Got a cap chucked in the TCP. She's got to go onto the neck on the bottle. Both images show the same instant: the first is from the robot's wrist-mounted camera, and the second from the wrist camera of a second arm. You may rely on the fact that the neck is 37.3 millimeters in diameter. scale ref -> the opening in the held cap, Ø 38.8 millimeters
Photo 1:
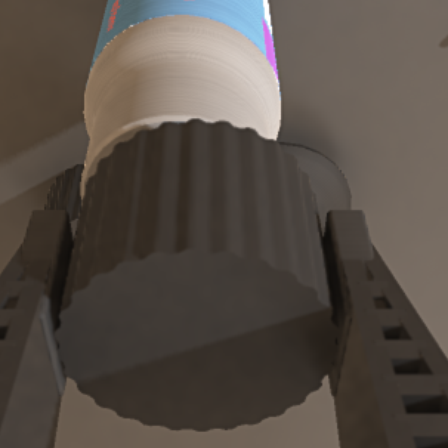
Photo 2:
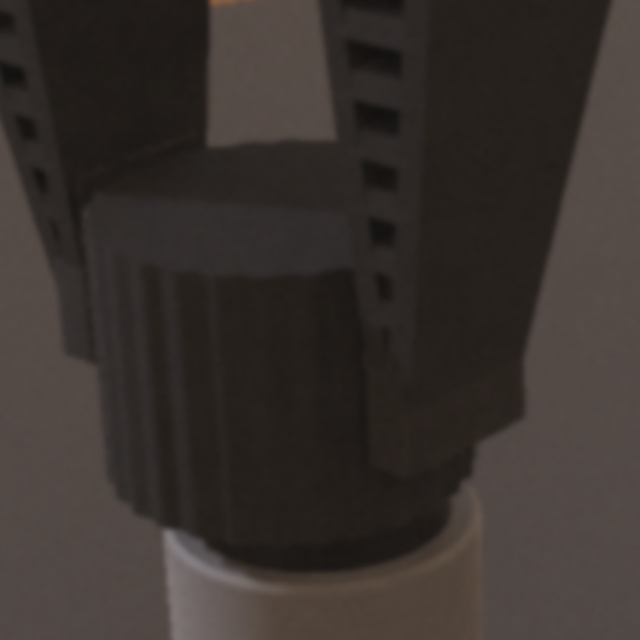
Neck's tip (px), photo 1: (177, 201)
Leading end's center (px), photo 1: (199, 218)
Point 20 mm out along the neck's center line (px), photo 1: (173, 274)
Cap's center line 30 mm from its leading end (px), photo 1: (197, 344)
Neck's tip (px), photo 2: (322, 510)
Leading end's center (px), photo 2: (292, 459)
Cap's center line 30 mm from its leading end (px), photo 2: (278, 217)
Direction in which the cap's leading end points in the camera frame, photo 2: [0.03, 0.88, 0.48]
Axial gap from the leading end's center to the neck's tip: 5.5 mm
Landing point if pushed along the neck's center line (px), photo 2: (294, 500)
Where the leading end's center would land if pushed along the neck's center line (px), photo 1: (200, 200)
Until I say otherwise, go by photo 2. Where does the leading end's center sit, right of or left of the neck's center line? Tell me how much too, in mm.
Left, 3.2 mm
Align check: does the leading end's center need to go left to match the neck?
No
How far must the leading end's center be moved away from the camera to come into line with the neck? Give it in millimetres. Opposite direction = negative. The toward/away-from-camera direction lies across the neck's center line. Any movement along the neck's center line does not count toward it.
-2.8
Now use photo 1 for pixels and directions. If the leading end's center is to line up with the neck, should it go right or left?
Left
